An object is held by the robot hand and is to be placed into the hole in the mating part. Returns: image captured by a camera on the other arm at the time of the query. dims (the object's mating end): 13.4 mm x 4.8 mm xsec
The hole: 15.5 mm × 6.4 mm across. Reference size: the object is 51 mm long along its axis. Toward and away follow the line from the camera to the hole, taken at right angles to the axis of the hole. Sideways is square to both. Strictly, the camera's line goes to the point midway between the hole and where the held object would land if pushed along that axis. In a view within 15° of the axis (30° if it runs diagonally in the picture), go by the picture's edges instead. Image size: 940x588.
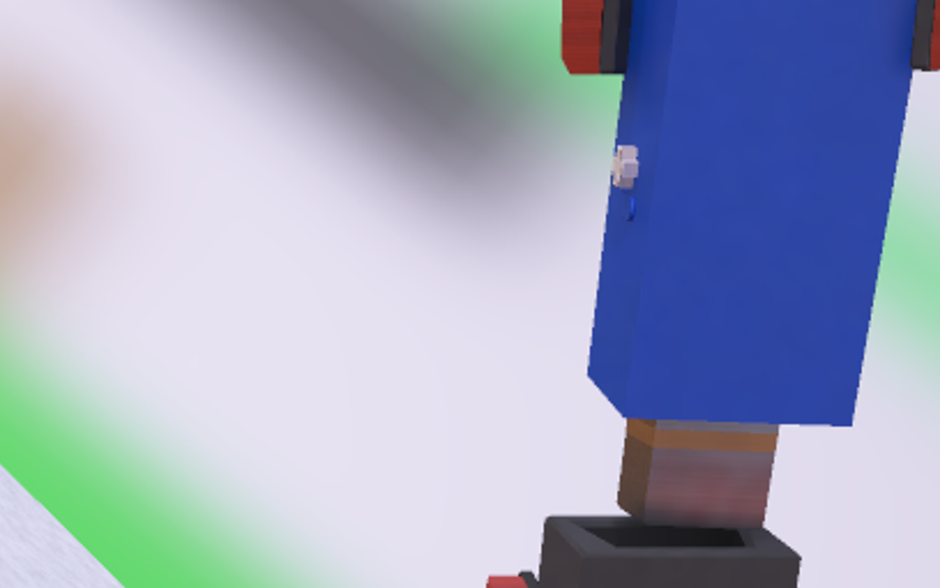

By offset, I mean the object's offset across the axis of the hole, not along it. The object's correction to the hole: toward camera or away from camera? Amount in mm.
Toward camera, 2.8 mm.

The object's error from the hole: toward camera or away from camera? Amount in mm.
Away from camera, 2.8 mm.

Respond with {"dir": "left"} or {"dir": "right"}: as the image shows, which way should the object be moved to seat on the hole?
{"dir": "left"}

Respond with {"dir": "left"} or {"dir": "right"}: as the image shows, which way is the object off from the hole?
{"dir": "right"}

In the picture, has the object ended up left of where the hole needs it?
No

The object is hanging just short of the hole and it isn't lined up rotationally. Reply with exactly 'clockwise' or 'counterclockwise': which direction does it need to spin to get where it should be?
counterclockwise
